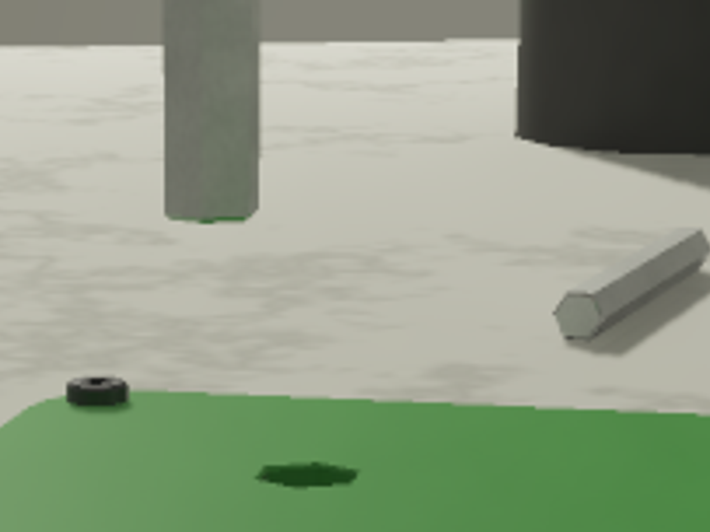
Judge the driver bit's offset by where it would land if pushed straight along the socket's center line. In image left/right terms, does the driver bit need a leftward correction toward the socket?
No

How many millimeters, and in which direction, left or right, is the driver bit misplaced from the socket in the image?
7 mm, left

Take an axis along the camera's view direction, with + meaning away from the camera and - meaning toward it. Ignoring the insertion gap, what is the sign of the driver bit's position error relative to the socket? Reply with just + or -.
+

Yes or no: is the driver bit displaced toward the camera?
No

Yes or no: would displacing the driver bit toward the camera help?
Yes
